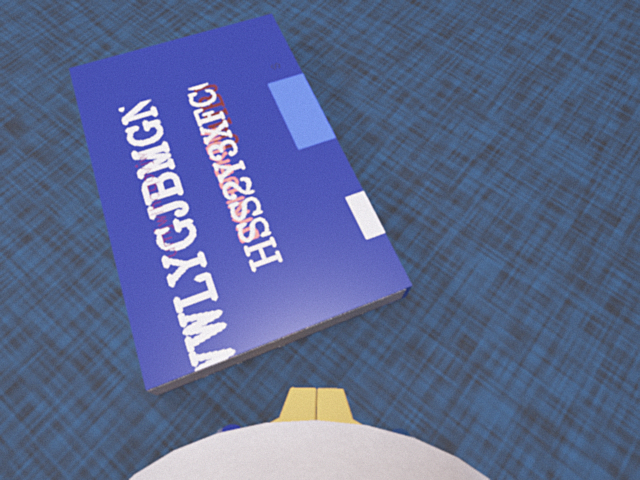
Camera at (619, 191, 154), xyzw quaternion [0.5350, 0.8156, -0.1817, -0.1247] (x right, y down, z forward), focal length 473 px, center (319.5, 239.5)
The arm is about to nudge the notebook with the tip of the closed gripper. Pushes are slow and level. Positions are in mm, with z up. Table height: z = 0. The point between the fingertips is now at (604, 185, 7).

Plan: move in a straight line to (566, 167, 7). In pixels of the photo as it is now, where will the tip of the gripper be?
(312, 272)

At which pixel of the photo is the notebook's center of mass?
(224, 173)

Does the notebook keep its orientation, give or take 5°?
No

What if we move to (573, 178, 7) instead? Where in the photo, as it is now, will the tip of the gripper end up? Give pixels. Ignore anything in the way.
(334, 304)

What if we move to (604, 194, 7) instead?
(345, 419)

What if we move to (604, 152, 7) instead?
(215, 360)

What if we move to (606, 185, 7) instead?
(314, 410)
